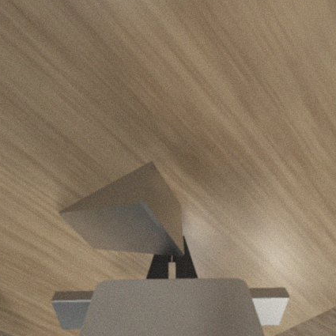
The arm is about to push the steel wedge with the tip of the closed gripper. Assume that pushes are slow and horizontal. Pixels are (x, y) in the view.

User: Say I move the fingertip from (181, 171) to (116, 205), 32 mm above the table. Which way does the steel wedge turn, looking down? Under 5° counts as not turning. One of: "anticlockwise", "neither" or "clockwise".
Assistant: anticlockwise
